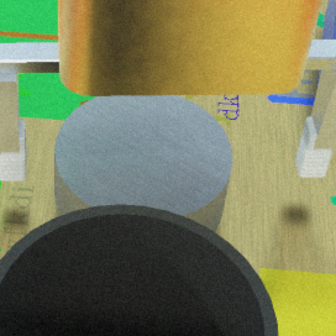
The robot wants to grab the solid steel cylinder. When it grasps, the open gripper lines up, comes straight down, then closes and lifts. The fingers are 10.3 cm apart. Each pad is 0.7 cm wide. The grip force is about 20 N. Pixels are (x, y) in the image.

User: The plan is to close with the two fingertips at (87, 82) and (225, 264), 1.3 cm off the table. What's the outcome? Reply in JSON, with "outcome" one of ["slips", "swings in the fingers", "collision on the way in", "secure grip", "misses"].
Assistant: {"outcome": "secure grip"}
